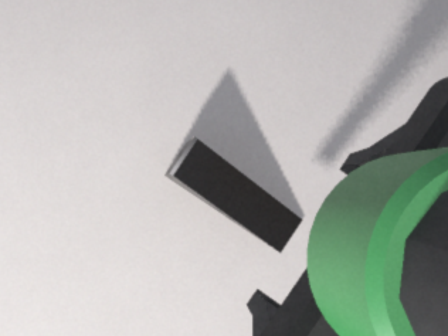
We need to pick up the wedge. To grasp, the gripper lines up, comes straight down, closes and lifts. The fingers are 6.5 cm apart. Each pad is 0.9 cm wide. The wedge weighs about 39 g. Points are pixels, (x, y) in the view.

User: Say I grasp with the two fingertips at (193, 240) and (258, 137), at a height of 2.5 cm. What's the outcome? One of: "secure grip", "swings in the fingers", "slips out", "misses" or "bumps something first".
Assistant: secure grip
